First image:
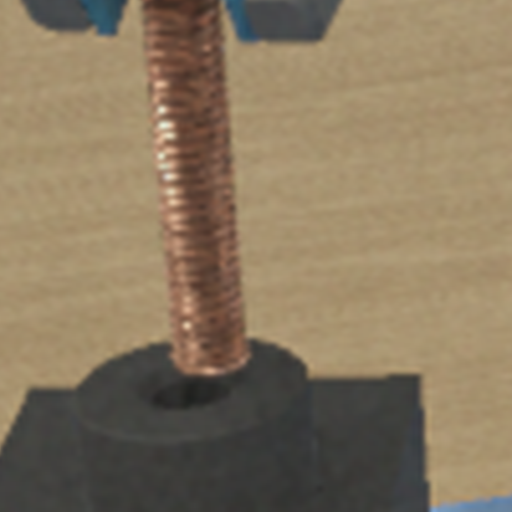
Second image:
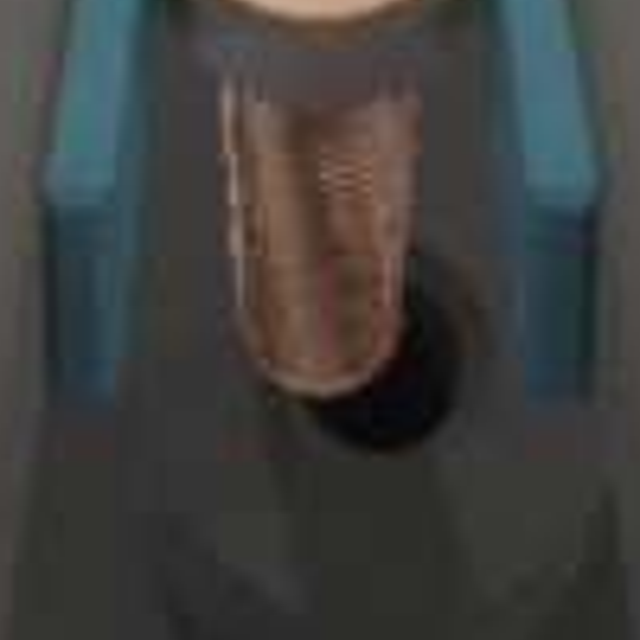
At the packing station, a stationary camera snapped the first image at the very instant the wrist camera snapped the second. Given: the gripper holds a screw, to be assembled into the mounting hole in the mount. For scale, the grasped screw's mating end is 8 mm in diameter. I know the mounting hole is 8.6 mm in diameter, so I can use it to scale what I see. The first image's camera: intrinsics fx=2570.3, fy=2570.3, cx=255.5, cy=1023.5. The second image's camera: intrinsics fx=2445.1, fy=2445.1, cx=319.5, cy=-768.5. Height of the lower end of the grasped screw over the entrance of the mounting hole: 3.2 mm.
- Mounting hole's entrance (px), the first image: (189, 384)
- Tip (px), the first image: (210, 360)
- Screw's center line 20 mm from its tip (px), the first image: (194, 169)
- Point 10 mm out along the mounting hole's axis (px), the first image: (177, 292)
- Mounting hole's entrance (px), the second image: (380, 353)
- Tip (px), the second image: (319, 312)
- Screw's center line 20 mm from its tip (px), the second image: (319, 150)
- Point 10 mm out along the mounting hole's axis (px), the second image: (392, 281)
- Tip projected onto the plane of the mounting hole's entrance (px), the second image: (317, 335)
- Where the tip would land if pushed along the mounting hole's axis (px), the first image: (214, 389)
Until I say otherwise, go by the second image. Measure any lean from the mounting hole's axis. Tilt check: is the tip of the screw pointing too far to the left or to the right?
right
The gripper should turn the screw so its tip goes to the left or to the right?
So the tip goes to the left.
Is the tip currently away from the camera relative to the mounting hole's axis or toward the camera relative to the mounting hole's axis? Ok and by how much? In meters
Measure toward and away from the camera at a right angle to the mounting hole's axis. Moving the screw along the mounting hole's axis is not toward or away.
0.000 m
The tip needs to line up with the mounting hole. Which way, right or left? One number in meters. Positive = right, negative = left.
0.003
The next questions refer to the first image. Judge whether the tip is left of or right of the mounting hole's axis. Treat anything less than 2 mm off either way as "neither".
Right
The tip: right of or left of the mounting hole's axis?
Right
